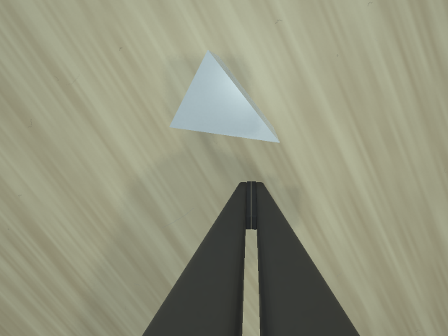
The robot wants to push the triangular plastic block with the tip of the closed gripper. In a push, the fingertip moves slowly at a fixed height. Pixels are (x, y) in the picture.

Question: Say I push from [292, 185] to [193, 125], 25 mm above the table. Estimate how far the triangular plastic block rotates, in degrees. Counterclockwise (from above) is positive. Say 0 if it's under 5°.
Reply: -9
